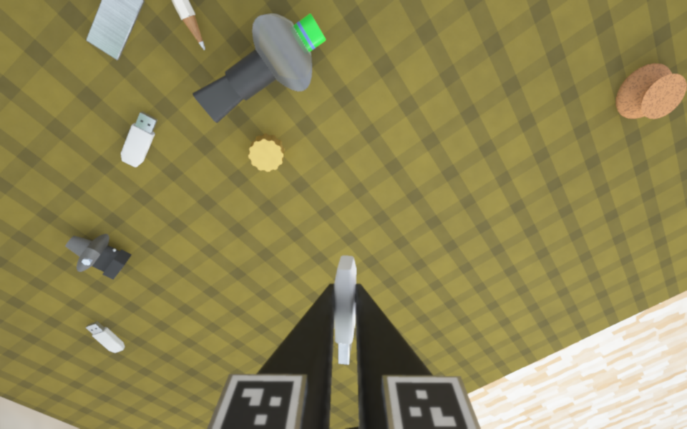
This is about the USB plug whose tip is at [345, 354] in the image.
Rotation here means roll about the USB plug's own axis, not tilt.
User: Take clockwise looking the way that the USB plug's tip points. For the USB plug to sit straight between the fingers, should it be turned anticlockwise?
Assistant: Yes

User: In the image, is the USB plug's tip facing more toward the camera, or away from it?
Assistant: Away

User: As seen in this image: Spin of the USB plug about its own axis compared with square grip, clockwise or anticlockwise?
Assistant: Clockwise
